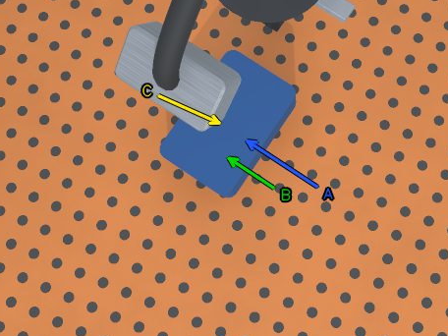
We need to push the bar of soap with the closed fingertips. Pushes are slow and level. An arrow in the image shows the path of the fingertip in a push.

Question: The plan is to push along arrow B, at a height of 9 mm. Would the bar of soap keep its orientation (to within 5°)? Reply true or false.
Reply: false
